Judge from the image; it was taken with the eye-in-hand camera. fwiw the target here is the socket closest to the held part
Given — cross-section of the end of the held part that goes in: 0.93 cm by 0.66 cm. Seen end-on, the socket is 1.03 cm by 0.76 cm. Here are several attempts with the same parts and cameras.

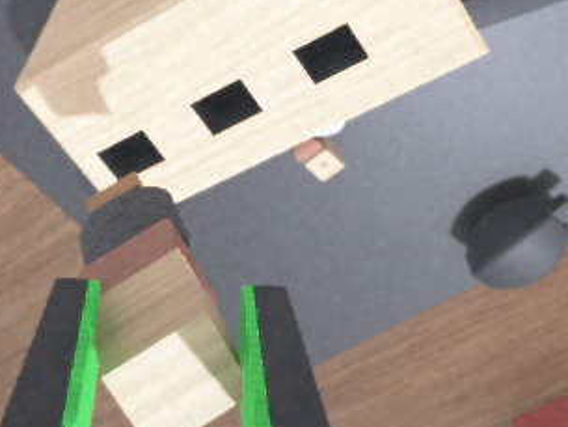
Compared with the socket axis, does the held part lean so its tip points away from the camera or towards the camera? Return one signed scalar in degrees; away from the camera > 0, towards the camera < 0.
14.2
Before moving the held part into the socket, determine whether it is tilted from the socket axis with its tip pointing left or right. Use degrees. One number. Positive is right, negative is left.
-15.4
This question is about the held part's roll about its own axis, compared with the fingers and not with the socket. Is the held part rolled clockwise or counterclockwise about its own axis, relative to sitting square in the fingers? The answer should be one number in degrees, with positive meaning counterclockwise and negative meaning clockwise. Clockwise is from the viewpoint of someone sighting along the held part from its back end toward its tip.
29.3
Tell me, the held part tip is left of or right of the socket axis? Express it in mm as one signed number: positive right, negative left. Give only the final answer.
-0.3

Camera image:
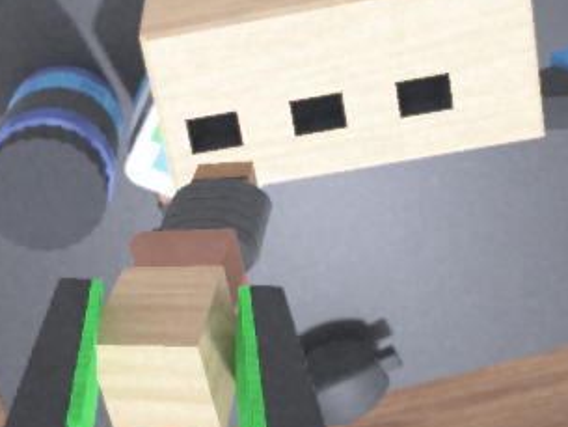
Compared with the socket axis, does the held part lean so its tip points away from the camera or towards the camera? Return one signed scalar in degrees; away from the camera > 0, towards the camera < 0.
-4.1
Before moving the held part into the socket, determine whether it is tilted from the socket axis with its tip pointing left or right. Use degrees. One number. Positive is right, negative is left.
15.0
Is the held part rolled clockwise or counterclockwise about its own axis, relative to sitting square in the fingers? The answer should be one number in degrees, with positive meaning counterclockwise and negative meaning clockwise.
15.6
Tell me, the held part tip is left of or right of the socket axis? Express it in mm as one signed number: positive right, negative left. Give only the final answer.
2.0

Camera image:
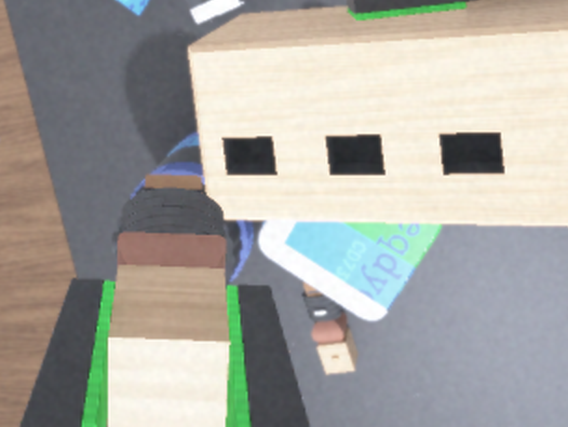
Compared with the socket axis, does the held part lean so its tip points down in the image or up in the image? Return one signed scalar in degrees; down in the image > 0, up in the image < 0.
-8.2
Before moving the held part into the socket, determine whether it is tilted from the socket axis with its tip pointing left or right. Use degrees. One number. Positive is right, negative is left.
-19.0
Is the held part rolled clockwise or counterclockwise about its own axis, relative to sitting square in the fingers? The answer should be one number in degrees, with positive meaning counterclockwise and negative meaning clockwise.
0.0
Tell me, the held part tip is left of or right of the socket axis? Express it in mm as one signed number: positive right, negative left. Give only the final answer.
-6.1
